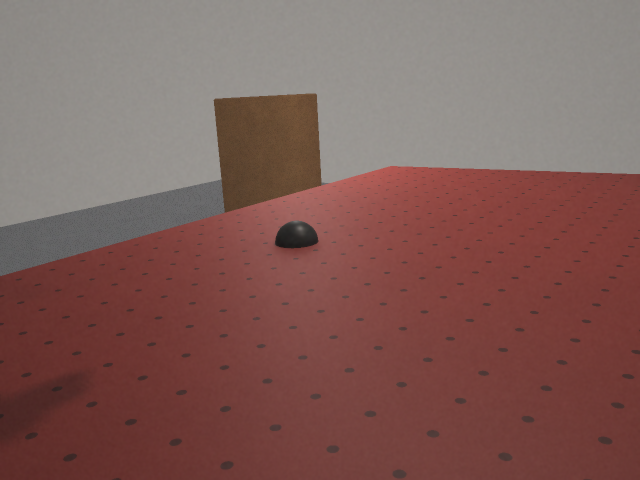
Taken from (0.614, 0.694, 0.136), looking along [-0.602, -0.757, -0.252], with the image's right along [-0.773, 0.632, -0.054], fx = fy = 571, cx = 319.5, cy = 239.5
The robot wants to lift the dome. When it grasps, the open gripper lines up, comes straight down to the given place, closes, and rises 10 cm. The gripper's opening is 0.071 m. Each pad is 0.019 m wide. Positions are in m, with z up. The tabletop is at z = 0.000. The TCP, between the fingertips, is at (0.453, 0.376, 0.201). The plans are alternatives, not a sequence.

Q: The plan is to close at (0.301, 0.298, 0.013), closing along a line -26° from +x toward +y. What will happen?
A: A finger catches its edge, and pushes it aside.

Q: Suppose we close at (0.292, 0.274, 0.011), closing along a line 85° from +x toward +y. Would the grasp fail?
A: Yes.
